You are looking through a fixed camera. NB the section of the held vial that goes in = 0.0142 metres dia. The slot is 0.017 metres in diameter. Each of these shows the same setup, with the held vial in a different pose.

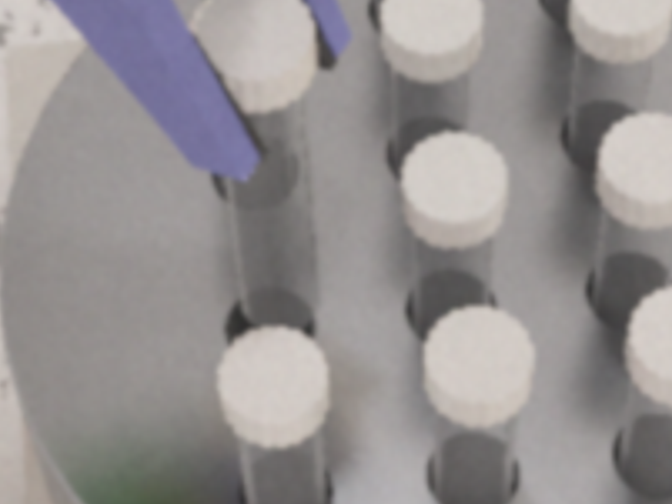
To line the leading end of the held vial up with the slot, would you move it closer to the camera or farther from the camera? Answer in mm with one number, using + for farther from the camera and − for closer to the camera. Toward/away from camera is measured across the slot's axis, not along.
2.3
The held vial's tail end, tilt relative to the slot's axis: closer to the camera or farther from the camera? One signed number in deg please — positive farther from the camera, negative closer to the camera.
0
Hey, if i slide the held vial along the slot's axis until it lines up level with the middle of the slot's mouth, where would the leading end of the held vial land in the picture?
[285, 337]
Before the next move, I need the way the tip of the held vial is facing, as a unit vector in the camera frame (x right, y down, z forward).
[0.03, 0.45, 0.89]
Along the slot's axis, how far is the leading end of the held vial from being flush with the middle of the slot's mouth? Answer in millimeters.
14.3 mm

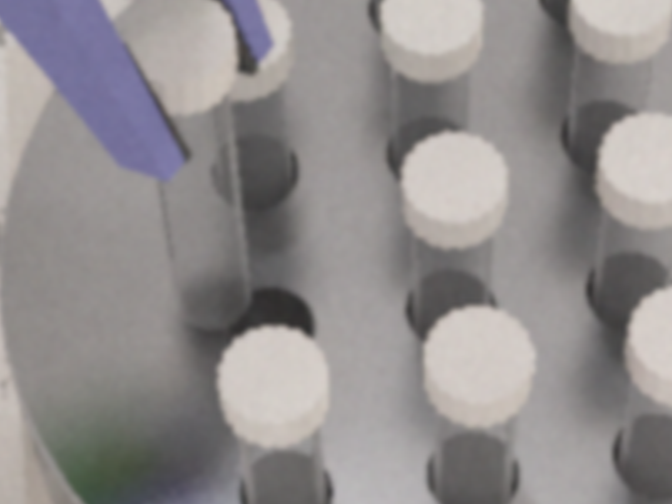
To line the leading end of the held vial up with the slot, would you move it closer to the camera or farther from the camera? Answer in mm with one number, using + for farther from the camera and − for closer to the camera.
-7.0
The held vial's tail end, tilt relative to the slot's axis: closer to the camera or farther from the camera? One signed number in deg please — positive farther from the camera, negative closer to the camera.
0
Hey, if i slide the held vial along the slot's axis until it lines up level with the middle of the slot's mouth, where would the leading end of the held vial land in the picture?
[212, 301]
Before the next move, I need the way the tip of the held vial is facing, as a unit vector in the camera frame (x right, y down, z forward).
[0.03, 0.45, 0.89]
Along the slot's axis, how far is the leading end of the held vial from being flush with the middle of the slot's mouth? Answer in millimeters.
1.3 mm

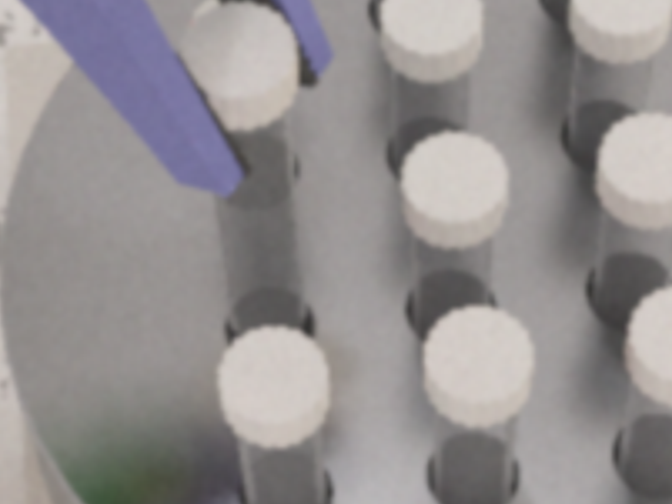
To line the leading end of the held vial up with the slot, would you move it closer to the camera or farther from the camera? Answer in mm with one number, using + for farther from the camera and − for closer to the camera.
0.1
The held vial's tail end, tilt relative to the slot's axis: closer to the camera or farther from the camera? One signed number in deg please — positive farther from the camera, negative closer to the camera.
0
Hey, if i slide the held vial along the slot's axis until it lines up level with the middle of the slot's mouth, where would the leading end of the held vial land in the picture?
[268, 328]
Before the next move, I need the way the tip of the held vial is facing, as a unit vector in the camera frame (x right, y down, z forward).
[0.03, 0.45, 0.89]
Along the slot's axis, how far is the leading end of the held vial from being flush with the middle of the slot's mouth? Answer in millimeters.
6.1 mm

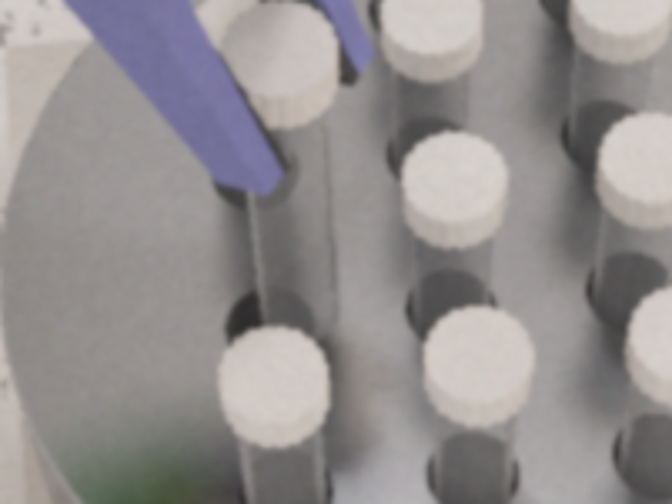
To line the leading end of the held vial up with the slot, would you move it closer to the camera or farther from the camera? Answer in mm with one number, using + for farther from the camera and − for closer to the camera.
2.1
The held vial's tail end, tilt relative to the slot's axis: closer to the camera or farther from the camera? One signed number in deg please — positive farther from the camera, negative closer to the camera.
0
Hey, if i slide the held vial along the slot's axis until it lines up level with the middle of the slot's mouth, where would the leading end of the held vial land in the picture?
[303, 334]
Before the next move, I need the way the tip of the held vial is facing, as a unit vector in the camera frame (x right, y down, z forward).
[0.03, 0.45, 0.89]
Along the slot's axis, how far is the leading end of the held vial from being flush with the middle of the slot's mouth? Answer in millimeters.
8.8 mm

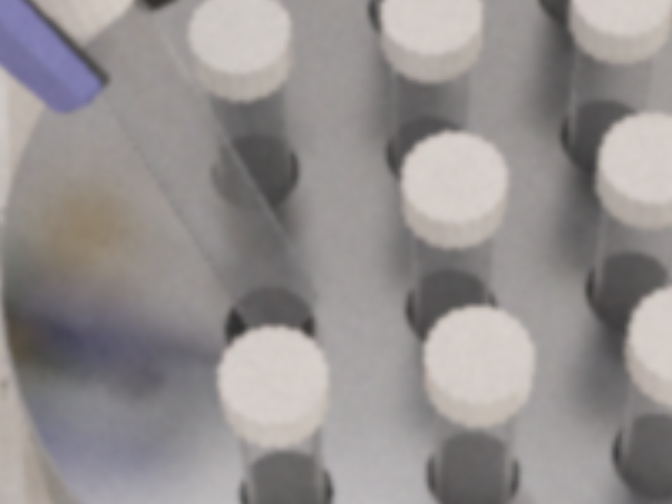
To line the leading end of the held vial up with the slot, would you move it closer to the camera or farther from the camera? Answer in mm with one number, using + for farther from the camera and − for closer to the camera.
1.7
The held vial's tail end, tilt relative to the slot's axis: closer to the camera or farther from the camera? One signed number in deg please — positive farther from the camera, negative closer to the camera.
18
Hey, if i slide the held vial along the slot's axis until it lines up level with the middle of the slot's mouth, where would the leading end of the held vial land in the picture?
[285, 334]
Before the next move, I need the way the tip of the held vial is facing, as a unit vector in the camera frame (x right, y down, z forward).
[0.39, 0.63, 0.68]
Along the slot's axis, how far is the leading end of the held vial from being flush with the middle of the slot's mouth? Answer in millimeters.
10.3 mm

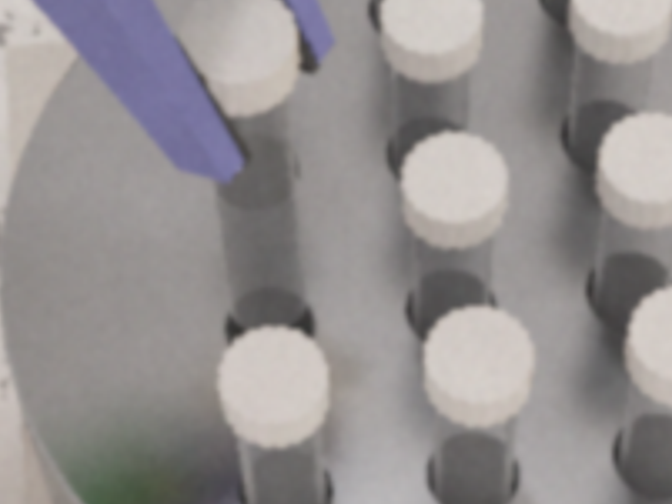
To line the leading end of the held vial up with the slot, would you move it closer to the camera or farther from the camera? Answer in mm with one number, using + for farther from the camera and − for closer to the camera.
0.0
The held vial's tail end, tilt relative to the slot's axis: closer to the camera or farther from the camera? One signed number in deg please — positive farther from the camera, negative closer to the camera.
0
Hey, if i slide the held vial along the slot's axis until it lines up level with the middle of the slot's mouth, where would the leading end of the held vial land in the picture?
[270, 327]
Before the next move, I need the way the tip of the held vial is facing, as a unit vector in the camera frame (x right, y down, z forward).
[0.03, 0.45, 0.89]
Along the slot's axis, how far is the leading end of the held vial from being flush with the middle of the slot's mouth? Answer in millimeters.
10.2 mm
